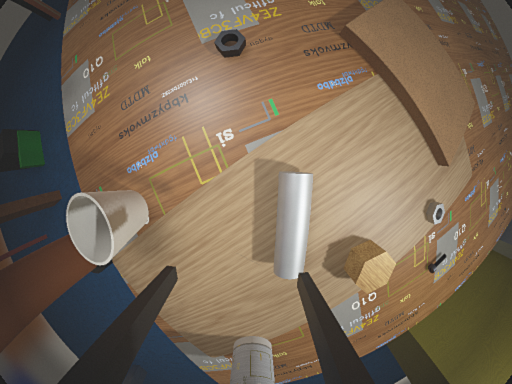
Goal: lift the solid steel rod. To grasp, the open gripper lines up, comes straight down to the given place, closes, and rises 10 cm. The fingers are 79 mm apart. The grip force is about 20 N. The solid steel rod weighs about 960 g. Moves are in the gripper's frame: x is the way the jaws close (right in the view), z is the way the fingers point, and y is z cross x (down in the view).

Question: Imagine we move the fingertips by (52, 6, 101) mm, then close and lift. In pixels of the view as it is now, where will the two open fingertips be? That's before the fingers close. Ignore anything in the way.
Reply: (254, 231) and (322, 232)

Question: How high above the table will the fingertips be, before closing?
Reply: 16 mm

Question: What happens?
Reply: It's held firmly, and lifts cleanly.

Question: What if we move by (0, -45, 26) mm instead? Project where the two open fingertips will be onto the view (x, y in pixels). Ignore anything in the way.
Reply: (184, 198) and (296, 201)

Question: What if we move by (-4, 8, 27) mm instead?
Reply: (184, 262) and (284, 267)

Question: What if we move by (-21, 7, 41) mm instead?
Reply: (172, 252) and (262, 258)

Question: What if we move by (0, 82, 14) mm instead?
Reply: (196, 334) and (282, 338)

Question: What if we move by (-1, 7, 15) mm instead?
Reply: (183, 269) and (290, 274)

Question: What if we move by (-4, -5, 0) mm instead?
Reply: (170, 265) and (292, 272)

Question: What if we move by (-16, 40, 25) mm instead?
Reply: (176, 293) and (267, 300)

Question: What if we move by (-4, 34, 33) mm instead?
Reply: (190, 284) and (280, 289)
